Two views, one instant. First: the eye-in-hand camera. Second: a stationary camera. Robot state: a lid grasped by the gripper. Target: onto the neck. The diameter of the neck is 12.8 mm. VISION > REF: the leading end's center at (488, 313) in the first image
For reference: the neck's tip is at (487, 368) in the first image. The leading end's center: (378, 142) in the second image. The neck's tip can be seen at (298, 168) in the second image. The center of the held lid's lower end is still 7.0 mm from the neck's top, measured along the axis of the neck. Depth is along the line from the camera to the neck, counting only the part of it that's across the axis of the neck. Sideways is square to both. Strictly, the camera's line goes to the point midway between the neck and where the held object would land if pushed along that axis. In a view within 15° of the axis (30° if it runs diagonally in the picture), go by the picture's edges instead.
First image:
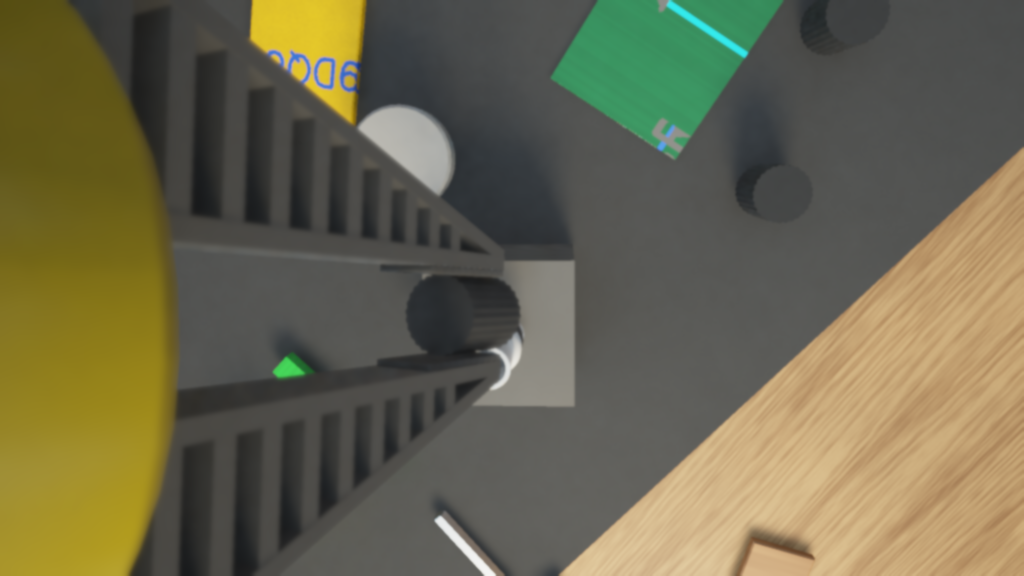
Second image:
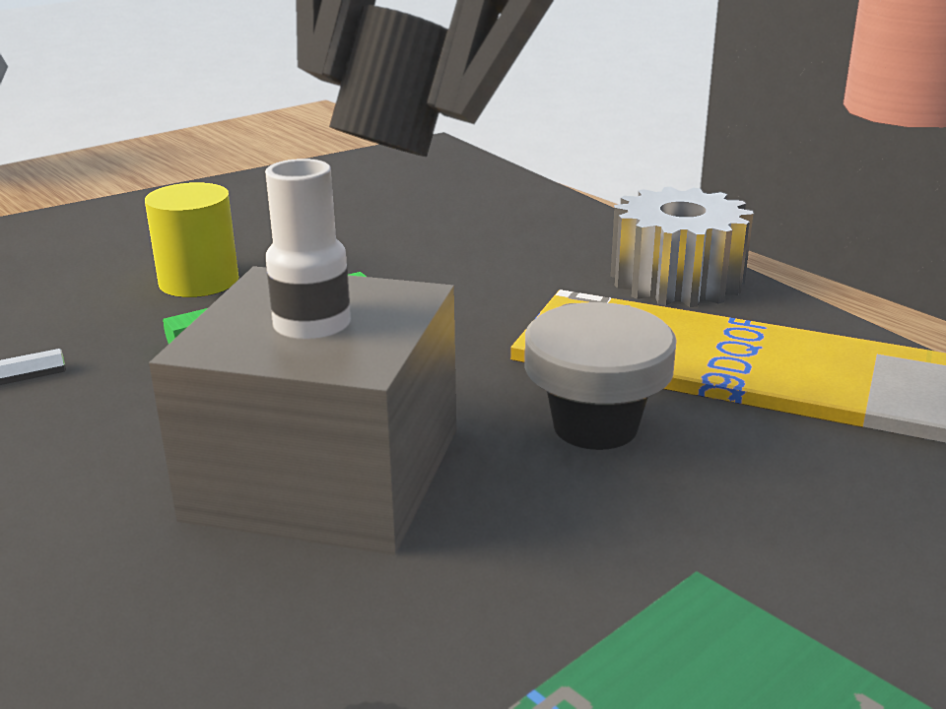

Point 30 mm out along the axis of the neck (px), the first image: (472, 409)
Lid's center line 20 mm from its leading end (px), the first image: (445, 314)
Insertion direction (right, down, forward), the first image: [0.08, -0.20, 0.98]
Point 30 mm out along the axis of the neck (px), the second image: (284, 12)
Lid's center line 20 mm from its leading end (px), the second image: (407, 38)
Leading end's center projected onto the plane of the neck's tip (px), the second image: (380, 177)
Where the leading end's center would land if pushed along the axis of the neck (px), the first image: (491, 306)
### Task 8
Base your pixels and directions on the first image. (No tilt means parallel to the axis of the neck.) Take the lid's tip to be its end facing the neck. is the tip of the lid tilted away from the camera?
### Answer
yes
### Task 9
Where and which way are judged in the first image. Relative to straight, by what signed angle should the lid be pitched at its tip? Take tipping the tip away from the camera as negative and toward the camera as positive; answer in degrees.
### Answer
+2°
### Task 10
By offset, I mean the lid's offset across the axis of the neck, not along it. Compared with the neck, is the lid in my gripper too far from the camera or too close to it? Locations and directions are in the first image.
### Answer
It's too close to the camera.
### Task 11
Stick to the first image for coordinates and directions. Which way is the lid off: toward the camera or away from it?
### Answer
Toward the camera, 17 mm.
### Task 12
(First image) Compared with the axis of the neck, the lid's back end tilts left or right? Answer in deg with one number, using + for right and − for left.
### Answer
-27
